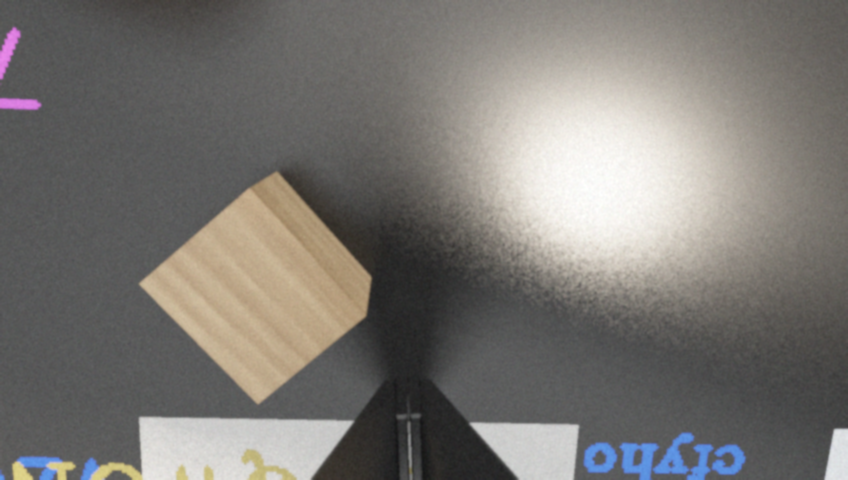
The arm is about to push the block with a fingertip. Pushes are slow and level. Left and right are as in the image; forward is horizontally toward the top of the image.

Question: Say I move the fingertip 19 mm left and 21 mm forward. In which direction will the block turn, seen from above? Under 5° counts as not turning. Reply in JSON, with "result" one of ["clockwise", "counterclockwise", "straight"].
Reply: {"result": "straight"}
